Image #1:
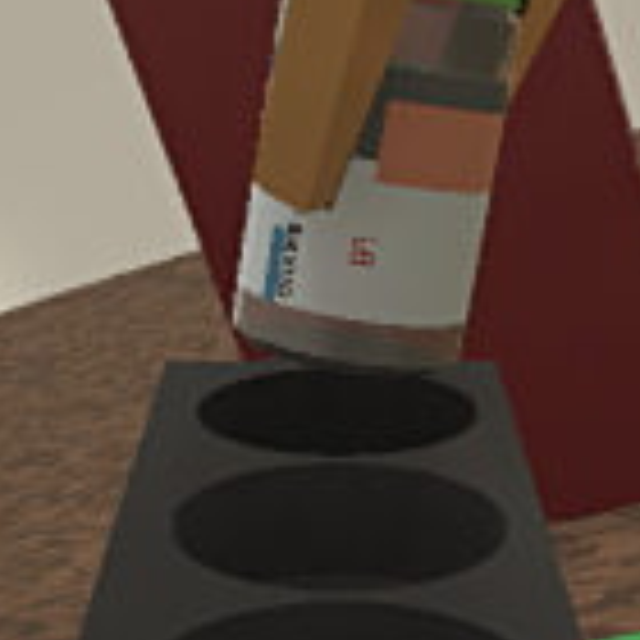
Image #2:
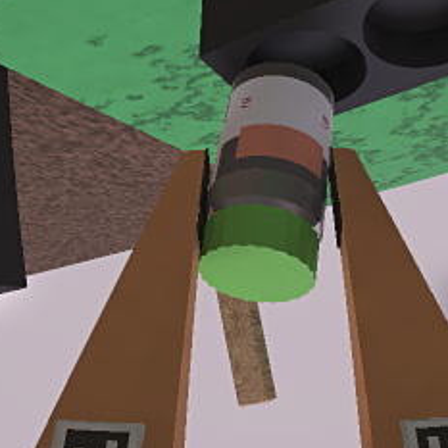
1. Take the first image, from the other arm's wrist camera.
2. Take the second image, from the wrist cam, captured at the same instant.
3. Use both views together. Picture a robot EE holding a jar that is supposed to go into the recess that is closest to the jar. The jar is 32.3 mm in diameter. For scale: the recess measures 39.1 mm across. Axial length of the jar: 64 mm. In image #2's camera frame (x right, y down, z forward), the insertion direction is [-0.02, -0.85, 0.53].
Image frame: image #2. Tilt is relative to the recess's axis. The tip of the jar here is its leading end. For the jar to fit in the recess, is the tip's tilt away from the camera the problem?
Yes
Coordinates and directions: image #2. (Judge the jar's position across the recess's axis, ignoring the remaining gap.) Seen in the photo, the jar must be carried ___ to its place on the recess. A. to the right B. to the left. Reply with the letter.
A
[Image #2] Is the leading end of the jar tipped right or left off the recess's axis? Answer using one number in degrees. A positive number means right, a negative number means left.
7
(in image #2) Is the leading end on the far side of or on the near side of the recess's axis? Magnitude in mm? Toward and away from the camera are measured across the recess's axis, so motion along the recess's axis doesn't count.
far side, 3.0 mm
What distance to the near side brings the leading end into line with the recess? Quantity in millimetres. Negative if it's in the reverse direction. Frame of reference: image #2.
3.0
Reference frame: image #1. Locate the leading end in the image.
(343, 349)
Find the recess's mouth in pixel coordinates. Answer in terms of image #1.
(337, 408)
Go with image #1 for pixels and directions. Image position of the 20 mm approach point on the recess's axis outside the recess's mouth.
(337, 268)
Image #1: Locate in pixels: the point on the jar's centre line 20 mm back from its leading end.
(367, 212)
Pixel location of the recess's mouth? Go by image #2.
(305, 72)
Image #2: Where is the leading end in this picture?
(282, 95)
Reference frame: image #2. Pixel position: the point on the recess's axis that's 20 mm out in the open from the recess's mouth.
(308, 124)
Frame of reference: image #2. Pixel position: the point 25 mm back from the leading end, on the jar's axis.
(273, 157)
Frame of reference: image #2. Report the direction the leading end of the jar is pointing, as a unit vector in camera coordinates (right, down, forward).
[0.12, -0.78, 0.61]
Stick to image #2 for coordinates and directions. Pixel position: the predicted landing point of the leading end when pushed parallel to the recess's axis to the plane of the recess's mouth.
(282, 79)
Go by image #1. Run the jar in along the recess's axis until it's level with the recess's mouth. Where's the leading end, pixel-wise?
(343, 390)
